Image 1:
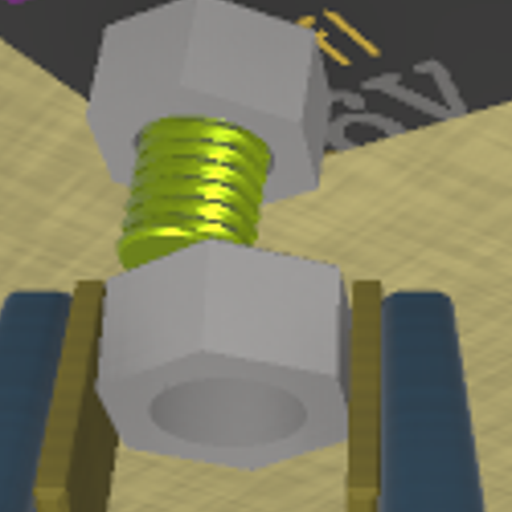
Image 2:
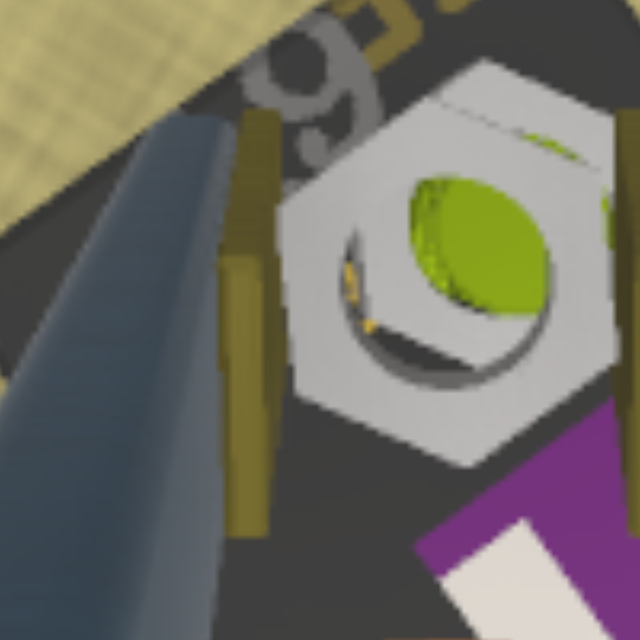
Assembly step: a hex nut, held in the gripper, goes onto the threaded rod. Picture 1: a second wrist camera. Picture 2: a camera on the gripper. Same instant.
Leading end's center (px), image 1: (234, 302)
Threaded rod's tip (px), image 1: (183, 266)
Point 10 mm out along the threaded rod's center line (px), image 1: (159, 393)
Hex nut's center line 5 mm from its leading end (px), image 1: (230, 367)
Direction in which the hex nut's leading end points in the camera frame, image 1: [0.00, -0.81, 0.59]
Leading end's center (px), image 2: (447, 271)
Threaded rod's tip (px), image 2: (522, 226)
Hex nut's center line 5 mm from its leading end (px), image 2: (447, 278)
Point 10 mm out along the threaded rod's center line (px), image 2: (548, 231)
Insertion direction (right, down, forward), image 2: [-0.10, -0.03, 0.99]
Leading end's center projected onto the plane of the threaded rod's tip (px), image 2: (440, 269)
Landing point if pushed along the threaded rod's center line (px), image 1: (242, 256)
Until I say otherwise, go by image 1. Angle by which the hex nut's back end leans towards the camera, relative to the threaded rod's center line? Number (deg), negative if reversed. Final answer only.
3
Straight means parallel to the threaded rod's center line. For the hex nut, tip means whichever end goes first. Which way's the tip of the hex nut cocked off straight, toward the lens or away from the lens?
Away
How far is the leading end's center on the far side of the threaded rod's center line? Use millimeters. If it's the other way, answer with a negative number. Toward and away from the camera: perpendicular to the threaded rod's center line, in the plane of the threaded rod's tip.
-2.9
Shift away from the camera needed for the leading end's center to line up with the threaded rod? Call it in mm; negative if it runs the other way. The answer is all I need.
2.9
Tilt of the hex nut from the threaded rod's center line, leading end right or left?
Left
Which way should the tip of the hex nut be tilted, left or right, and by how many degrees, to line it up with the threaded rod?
Right, 5 degrees
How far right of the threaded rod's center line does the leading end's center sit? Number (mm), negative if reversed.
4.0
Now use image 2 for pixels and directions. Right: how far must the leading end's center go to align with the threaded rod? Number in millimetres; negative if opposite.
4.4
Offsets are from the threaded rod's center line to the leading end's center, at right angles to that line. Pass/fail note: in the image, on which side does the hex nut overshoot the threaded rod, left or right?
Left
